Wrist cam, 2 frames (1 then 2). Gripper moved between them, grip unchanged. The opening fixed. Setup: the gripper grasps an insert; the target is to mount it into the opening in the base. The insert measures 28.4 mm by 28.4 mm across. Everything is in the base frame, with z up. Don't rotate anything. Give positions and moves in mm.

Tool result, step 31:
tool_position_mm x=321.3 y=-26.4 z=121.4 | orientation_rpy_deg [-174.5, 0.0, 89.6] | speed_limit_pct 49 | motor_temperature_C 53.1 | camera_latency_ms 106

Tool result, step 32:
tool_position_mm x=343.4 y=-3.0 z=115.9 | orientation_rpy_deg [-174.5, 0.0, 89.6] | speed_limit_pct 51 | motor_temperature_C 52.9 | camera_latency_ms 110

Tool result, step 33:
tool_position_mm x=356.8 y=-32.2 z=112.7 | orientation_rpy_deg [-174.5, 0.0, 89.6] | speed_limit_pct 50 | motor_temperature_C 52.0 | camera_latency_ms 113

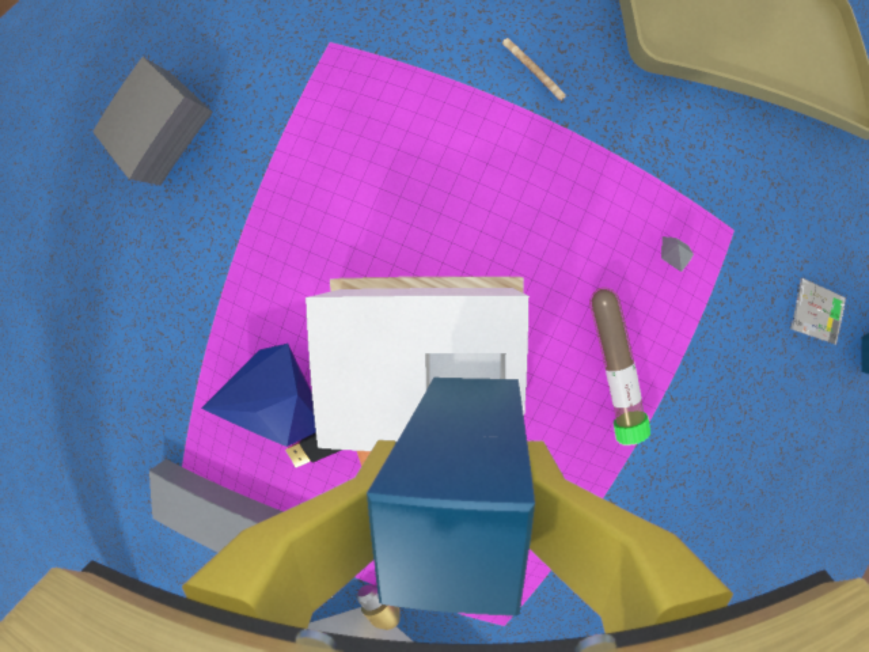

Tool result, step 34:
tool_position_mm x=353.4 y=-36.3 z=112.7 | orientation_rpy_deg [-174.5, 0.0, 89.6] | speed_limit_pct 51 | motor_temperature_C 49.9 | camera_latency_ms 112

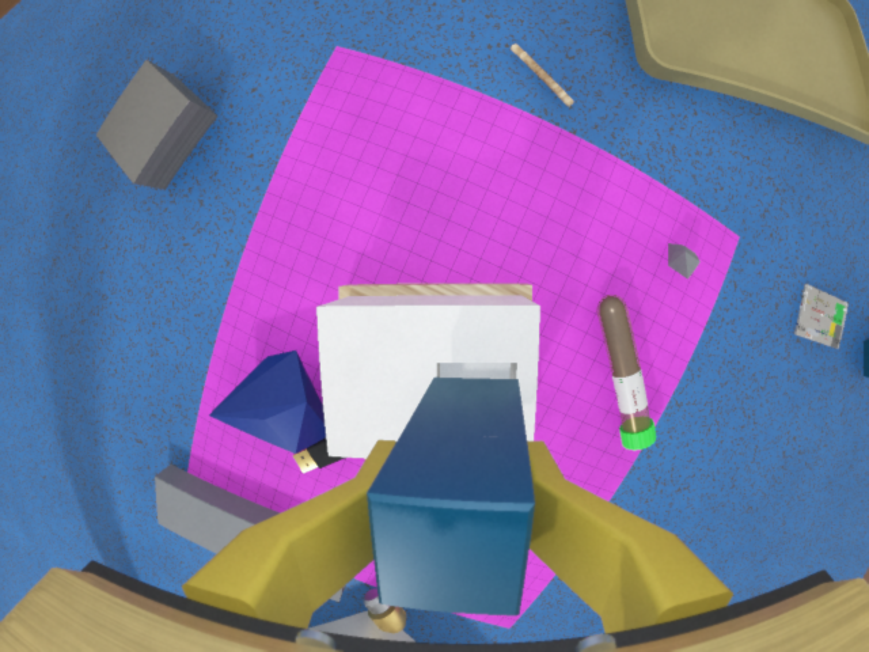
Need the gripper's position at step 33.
x=356.8 y=-32.2 z=112.7
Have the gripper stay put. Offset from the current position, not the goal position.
x=0.0 y=0.0 z=0.0
